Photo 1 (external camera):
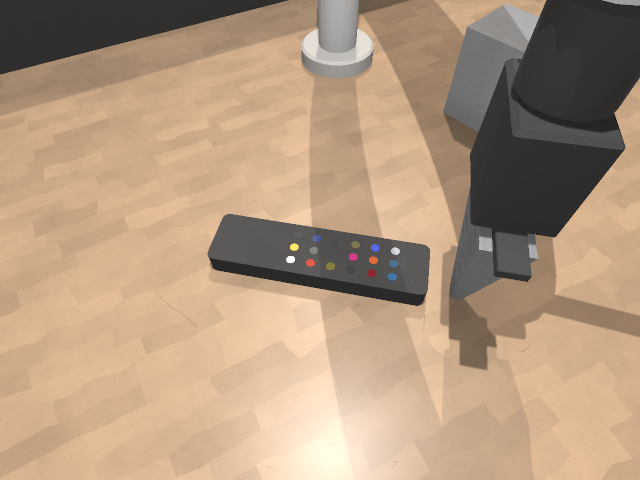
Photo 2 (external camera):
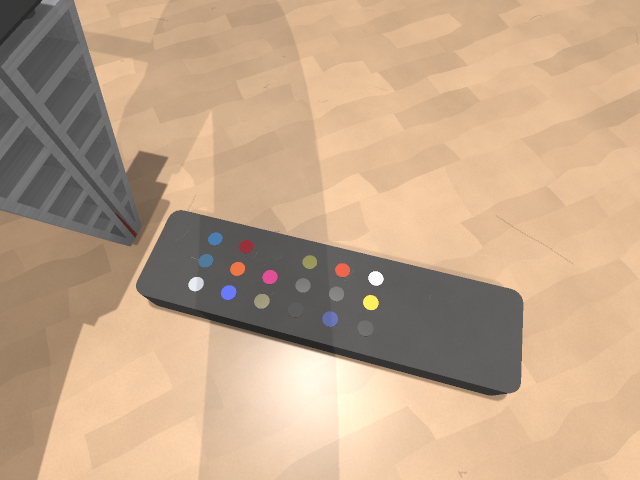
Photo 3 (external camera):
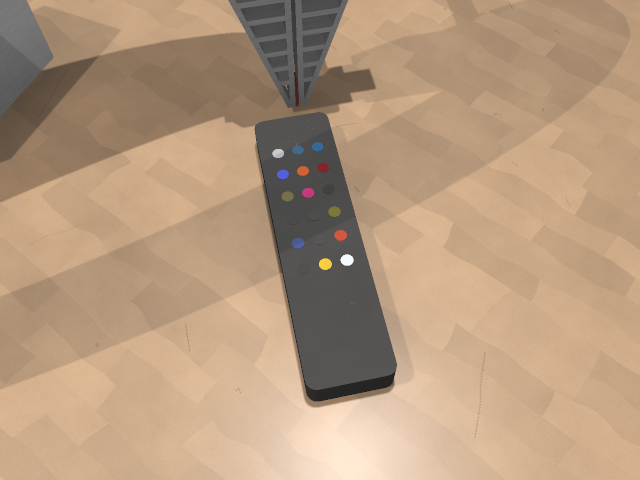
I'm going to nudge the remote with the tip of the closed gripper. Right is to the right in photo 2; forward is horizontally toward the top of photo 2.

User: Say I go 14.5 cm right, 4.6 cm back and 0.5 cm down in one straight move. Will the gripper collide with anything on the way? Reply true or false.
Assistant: true
